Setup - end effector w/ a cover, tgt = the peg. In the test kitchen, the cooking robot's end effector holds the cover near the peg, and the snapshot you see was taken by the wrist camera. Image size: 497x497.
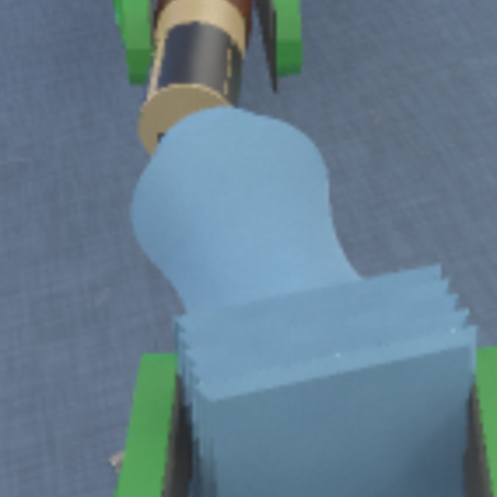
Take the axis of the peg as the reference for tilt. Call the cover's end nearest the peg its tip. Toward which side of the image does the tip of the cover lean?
Left
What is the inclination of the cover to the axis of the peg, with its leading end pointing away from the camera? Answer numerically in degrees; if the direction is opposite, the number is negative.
2.7
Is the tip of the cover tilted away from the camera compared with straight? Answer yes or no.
yes
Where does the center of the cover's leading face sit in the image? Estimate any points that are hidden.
(215, 162)
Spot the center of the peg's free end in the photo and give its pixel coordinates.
(187, 128)
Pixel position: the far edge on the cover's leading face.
(209, 216)
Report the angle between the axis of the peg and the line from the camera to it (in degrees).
32.8
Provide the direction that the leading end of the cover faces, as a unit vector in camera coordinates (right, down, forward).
[-0.30, -0.51, 0.80]
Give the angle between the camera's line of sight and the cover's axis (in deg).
35.2
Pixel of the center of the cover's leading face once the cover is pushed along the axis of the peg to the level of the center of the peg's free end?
(218, 129)
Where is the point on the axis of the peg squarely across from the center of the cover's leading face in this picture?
(182, 161)
